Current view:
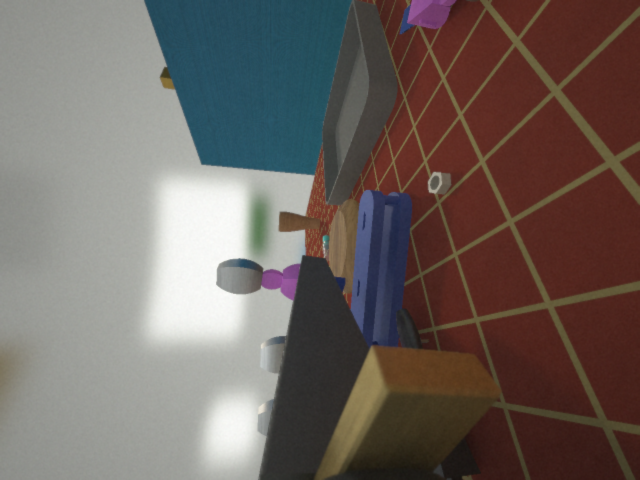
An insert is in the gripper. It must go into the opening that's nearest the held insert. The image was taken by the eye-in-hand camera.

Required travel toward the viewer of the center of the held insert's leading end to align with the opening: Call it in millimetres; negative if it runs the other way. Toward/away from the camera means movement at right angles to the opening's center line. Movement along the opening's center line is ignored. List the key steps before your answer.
Leading end at [343, 286], opening at [358, 288]
Gap along the axis ≈ 9.6 mm
Pushed straight in, it lands at [357, 286]
Its miss has a component of 1.1 px away from the viewer
Scale that way ≈ 0.51 px/mm
Offset = 1.1 / 0.51 = 2.2 mm
So: 2.2

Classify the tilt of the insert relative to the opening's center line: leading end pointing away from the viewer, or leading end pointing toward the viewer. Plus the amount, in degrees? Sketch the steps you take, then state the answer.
If it were straight, the insert would be seen about 74° from end-on
It's seen about 71° from end-on
Its back end leans 74 - 71 = 3° toward the viewer, so its leading end points away from the viewer
So: 3° away

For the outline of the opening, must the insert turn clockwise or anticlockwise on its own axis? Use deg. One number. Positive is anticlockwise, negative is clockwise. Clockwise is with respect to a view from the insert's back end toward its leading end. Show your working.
Across its leading end, its midline runs from [341, 292] to [345, 279]
Matched to the opening, that would run from [342, 294] to [344, 278]
So it's rolled about 21° clockwise
So: 21

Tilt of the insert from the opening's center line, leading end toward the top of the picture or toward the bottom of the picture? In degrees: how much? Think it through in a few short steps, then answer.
Leading end at [343, 286]
50 mm back along its center line: [265, 278]
If it were straight, that would be at [265, 285]
The difference has a component of 6.5 px toward the top of the picture
At about 1.66 px/mm, that's 6.5 / 1.66 = 3.9 mm
Its back end leans asin(3.9 / 50) = 4° that way, so its leading end points toward the bottom of the picture
So: 4° down
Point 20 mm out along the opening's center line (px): [328, 287]
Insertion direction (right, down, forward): [0.98, 0.05, 0.18]
